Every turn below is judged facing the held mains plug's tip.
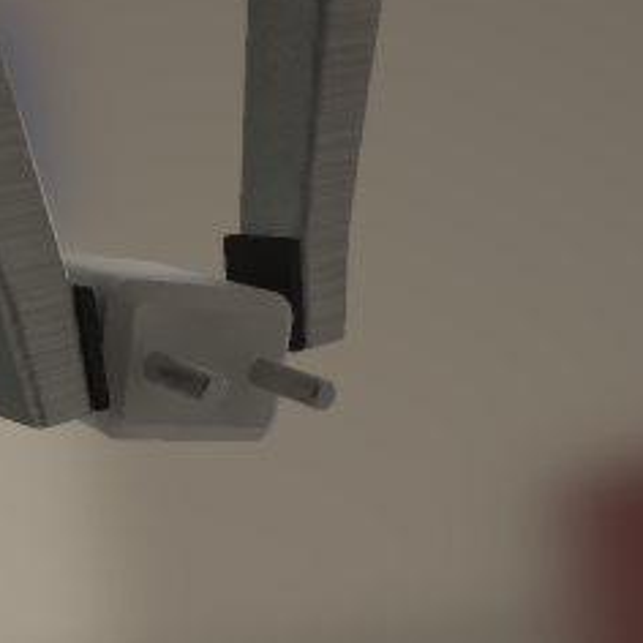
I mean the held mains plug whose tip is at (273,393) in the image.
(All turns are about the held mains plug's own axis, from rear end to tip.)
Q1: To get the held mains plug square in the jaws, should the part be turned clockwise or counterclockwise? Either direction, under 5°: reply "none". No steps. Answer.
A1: Counterclockwise
